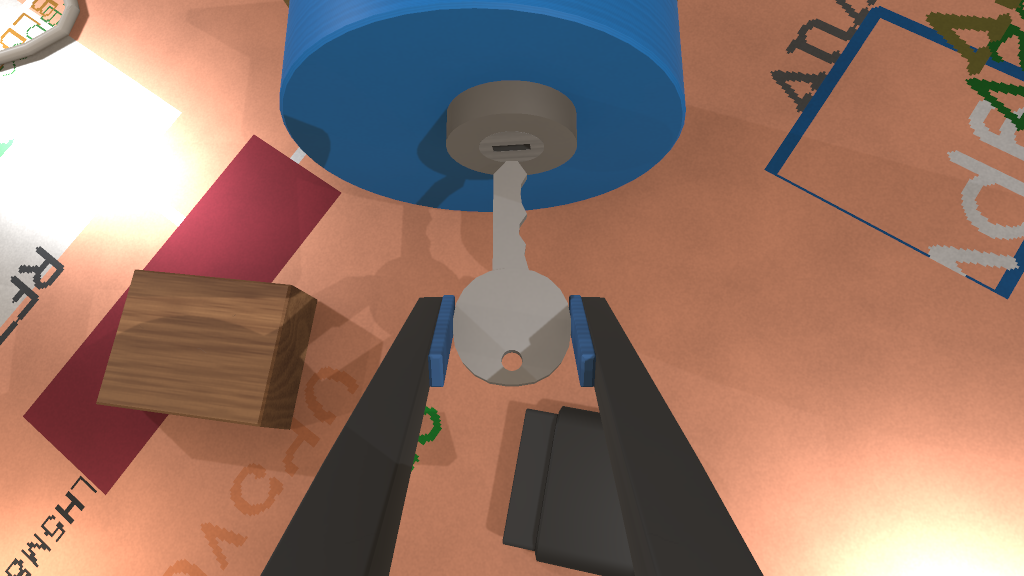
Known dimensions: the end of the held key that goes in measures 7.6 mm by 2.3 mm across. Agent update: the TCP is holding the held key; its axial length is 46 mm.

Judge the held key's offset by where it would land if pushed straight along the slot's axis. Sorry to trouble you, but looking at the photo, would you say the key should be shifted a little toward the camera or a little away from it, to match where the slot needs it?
toward
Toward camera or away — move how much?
0.9 mm toward the camera.
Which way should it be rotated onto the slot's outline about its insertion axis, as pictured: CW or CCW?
CCW
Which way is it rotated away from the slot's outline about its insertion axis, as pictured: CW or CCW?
CW
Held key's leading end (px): [512, 163]
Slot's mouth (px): [511, 147]
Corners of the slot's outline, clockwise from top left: [491, 146], [529, 143], [530, 149], [493, 151]
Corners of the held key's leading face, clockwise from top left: [506, 160], [517, 160], [517, 165], [506, 165]
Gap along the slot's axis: 3.2 mm
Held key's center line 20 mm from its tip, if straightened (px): [512, 254]
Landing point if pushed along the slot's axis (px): [512, 149]
